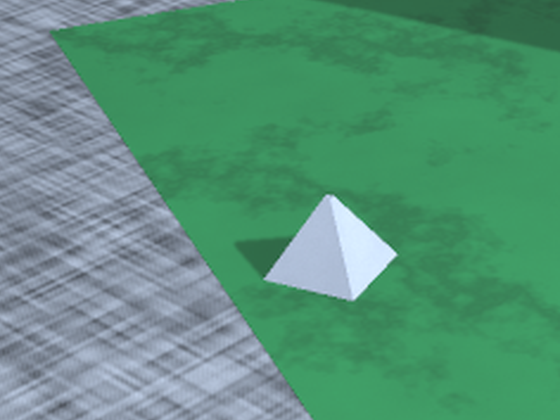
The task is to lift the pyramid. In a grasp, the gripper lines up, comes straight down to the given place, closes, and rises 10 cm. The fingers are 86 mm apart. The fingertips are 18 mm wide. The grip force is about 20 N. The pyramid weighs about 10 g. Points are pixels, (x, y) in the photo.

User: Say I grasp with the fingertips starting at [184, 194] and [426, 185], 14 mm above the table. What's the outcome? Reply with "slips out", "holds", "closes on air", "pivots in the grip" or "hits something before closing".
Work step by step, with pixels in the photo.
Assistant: Way in: clear.
Between the pads: nothing. They close 10 mm to the side of it.
Answer: closes on air
